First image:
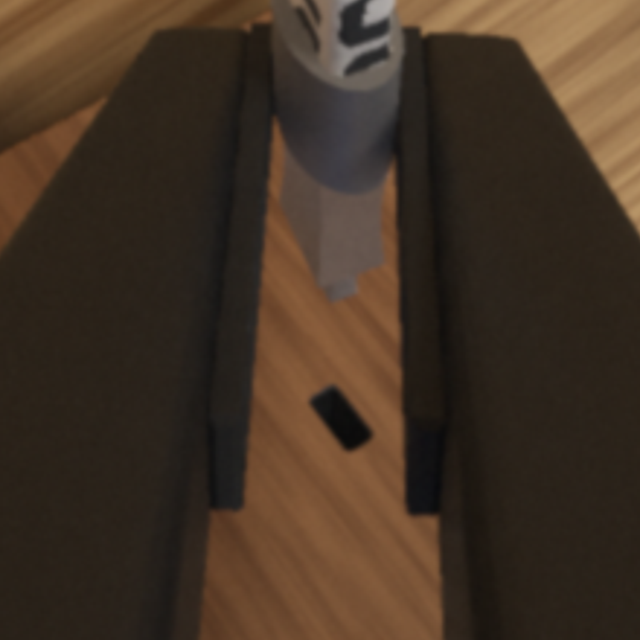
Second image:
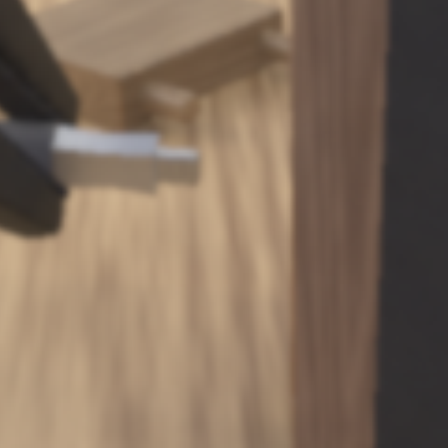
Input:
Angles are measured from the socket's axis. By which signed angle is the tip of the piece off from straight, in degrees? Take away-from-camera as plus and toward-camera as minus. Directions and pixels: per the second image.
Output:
+3°
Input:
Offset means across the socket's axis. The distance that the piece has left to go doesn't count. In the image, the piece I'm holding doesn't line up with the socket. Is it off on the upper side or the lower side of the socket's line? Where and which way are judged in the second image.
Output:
lower
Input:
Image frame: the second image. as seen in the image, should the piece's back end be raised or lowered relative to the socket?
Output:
it should be lowered.
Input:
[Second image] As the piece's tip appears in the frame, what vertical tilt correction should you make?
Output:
Tip tilted up
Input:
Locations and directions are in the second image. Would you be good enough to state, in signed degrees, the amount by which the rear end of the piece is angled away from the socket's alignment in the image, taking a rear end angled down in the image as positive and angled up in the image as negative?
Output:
-2°
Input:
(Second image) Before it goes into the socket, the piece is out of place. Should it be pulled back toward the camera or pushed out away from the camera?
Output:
Pulled back
